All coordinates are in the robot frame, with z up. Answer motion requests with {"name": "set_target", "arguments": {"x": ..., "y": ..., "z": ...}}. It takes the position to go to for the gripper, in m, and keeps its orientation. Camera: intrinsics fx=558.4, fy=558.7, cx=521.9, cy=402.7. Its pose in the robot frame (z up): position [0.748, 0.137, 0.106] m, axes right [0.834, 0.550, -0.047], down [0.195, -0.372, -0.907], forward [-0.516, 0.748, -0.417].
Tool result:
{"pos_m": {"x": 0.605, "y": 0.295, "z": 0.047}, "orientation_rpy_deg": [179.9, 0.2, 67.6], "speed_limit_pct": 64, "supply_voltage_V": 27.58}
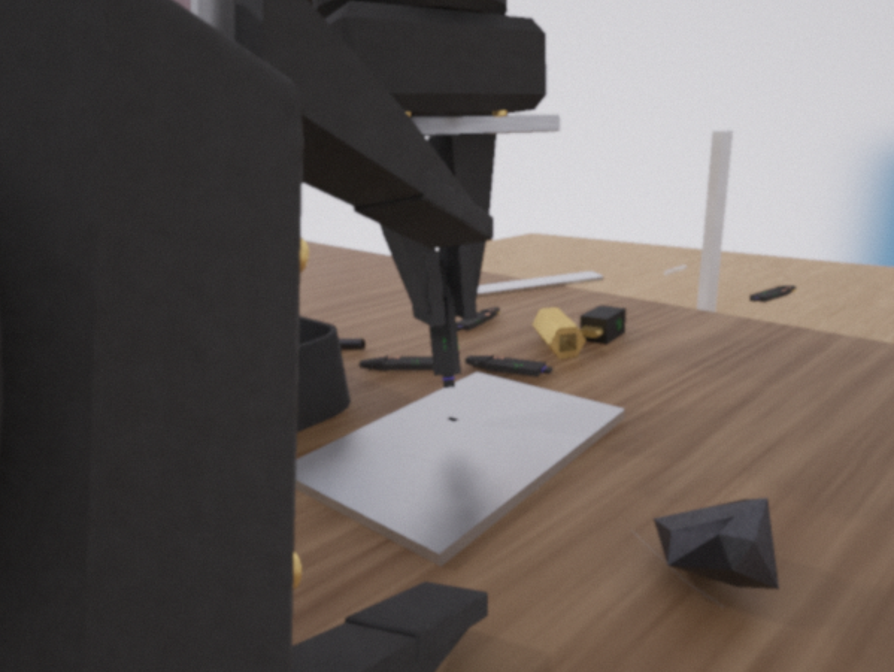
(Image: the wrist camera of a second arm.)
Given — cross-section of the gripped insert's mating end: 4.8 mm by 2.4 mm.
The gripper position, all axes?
{"x": 0.605, "y": 0.295, "z": 0.047}
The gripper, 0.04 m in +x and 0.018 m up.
{"name": "set_target", "arguments": {"x": 0.645, "y": 0.295, "z": 0.065}}
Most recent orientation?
[179.9, 0.2, 67.6]
